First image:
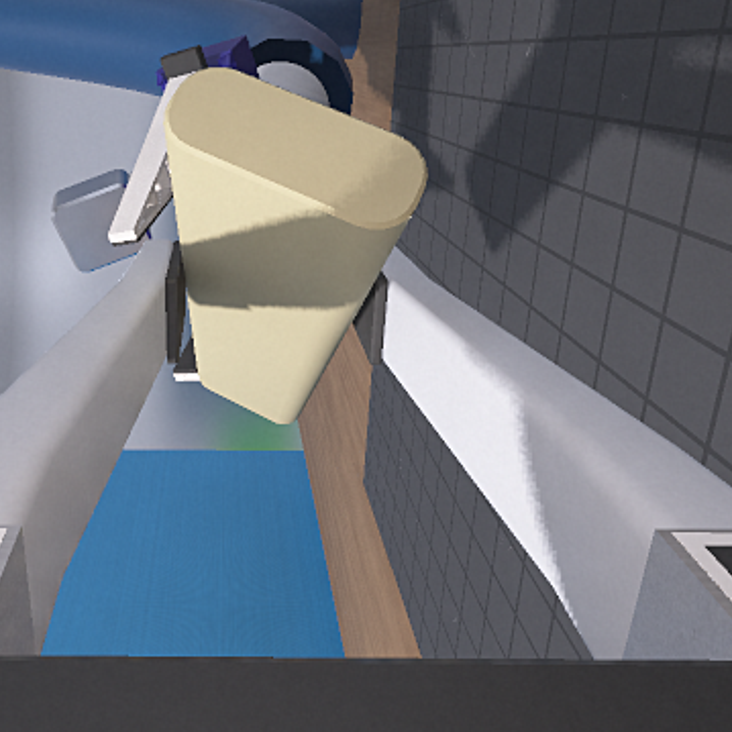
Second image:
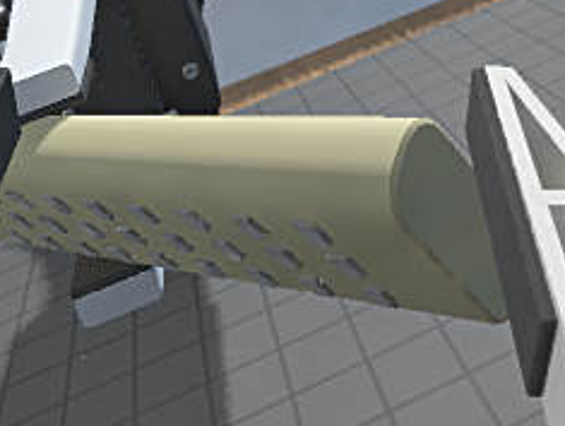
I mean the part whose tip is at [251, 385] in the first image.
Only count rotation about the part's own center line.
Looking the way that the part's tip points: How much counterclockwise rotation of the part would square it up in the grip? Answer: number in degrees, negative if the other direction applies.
26
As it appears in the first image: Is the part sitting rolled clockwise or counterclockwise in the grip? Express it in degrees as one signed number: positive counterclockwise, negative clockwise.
-26
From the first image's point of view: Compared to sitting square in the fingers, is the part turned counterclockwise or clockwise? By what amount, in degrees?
clockwise, 26°
